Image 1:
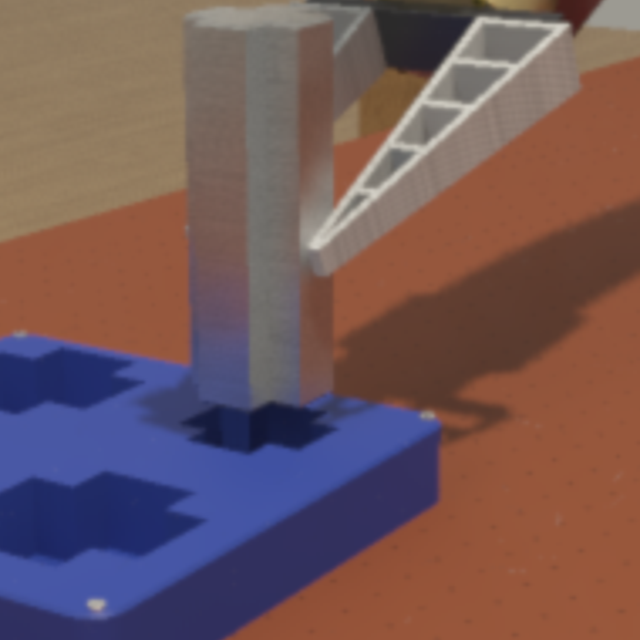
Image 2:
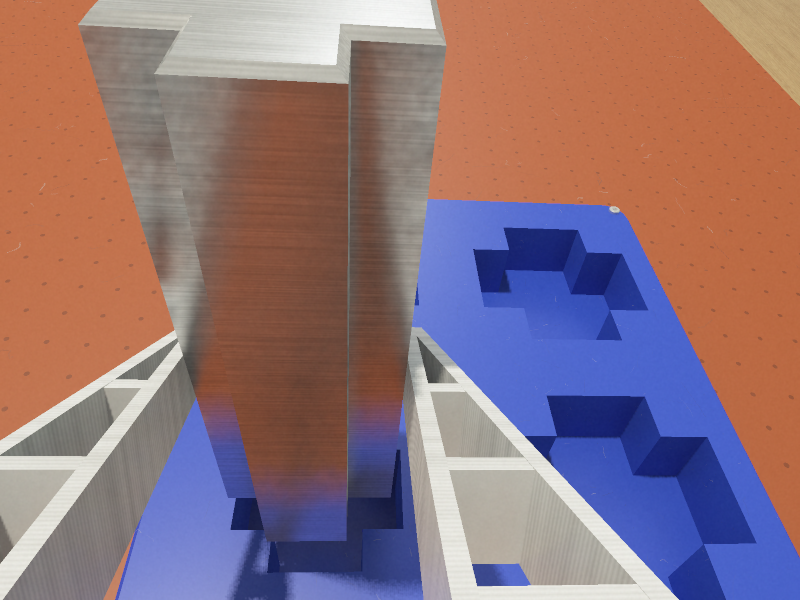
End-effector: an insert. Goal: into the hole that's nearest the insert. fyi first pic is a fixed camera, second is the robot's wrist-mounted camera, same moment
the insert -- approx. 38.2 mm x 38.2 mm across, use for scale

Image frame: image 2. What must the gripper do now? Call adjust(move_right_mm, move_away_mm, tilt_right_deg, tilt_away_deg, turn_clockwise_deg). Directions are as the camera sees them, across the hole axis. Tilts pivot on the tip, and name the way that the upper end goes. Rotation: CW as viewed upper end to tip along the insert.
adjust(1.5, -0.2, 0, 0, 0)
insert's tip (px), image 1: (262, 391)
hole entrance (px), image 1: (258, 426)
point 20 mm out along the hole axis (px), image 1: (257, 361)
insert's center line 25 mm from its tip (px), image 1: (261, 308)
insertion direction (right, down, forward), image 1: [0.01, 0.95, 0.33]
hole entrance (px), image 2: (320, 487)
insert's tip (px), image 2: (313, 465)
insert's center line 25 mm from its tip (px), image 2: (308, 409)
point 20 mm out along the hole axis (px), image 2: (318, 447)
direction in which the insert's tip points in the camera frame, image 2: [-0.07, 0.70, 0.71]
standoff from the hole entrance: 11.2 mm
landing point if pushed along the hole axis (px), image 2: (314, 487)
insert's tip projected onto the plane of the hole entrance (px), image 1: (262, 427)
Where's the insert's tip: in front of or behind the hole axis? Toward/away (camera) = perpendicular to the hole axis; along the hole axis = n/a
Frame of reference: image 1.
in front
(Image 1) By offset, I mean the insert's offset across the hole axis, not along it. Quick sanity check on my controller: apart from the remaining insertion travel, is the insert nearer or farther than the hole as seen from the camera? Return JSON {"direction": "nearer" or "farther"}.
{"direction": "nearer"}
